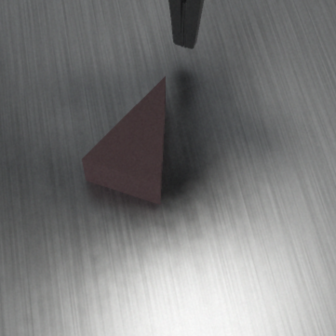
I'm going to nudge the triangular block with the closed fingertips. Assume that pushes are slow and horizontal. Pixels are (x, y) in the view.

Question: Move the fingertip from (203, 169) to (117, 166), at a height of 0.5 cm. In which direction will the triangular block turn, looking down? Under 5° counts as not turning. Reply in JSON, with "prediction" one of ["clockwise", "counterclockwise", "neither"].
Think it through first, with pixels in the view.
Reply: In the view, it goes mostly left.
The center of mass is at (137, 149).
The push's line passes below the center of mass.
Pushing left, below the center of mass, turns it clockwise.
Answer: {"prediction": "clockwise"}
